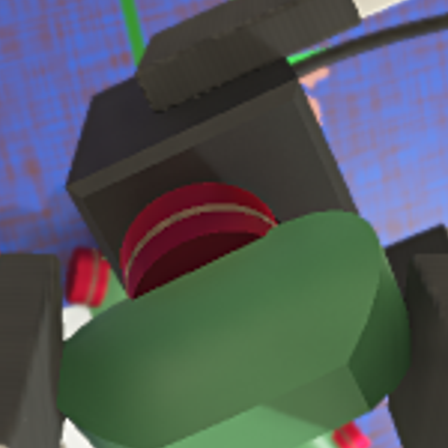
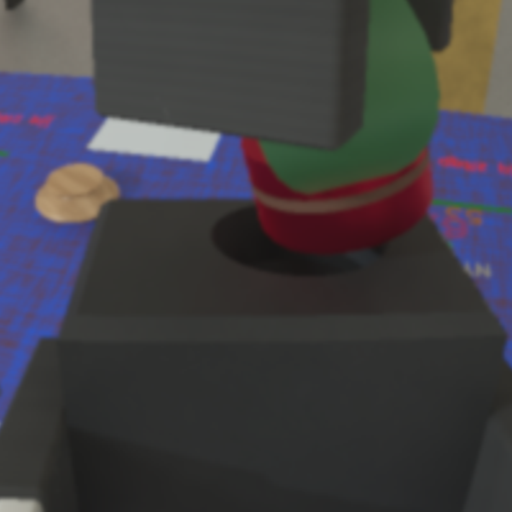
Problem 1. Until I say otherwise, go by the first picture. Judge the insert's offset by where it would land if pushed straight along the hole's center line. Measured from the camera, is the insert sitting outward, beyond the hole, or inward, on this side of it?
Inward
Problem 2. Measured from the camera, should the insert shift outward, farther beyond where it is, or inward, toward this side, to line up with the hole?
Outward
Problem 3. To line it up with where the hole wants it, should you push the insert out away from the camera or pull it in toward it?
Push out
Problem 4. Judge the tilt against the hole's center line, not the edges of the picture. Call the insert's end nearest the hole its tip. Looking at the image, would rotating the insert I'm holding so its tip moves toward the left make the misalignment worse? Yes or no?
Yes
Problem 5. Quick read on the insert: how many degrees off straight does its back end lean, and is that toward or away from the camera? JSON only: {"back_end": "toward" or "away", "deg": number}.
{"back_end": "away", "deg": 13}
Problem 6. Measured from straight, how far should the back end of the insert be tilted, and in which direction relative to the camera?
13°, toward the camera
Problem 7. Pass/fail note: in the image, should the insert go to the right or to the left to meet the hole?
To the right
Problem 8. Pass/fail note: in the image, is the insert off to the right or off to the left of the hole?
Off to the left
